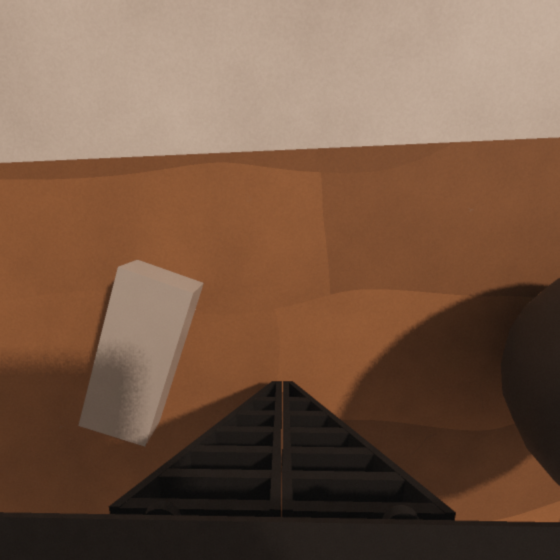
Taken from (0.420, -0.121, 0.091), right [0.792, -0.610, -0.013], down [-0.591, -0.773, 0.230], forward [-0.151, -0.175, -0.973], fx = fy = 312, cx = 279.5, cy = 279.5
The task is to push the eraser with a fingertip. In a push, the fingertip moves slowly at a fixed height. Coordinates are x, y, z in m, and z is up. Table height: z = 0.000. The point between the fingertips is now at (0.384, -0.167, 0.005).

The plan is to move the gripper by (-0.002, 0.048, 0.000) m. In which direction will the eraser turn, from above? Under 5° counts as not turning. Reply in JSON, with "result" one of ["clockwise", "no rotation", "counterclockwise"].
{"result": "counterclockwise"}

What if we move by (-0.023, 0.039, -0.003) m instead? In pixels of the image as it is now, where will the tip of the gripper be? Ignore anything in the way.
(145, 344)

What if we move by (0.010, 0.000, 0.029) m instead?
(317, 456)
